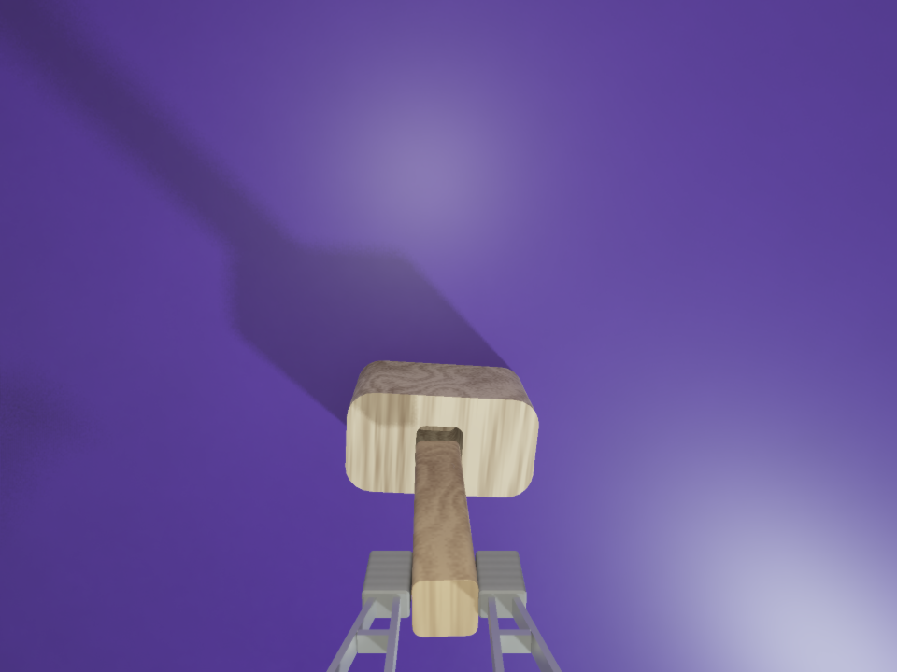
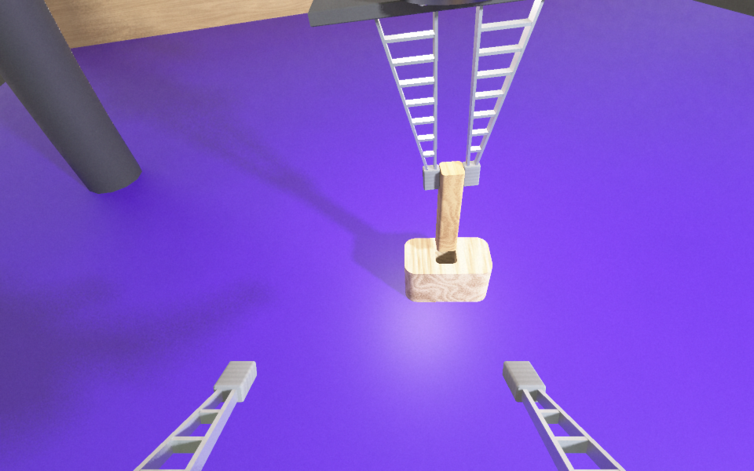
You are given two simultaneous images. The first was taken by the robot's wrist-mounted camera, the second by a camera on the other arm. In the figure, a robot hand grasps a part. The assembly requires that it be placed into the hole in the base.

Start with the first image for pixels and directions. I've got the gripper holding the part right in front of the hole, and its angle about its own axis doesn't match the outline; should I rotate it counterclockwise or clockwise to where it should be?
Rotate it 4.0° clockwise.
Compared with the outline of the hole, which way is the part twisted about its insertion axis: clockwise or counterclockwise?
It's twisted counterclockwise.
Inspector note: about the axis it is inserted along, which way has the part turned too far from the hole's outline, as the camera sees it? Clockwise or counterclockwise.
counterclockwise
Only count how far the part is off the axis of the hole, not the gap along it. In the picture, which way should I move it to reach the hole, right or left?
right
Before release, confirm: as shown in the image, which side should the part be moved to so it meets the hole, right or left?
Right
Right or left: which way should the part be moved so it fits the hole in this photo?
right
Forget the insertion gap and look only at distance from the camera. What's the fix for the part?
Move it away from the camera.
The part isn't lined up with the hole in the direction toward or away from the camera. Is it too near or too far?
Too near
